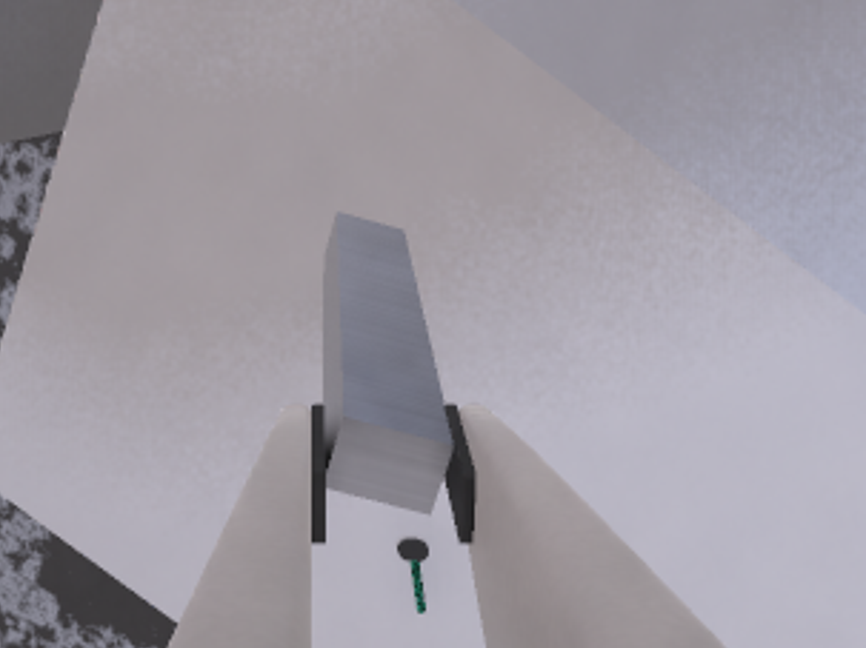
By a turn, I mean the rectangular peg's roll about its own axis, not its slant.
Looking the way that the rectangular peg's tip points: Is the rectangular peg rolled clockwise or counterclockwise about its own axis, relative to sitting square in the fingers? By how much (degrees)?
clockwise, 15.4°
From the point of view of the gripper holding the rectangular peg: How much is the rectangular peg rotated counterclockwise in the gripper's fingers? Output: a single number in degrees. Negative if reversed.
-15.4
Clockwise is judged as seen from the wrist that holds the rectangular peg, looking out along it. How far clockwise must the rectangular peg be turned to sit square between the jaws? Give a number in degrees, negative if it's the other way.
-15.4
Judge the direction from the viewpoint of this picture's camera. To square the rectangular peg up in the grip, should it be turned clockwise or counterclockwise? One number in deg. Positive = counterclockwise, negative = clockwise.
15.4
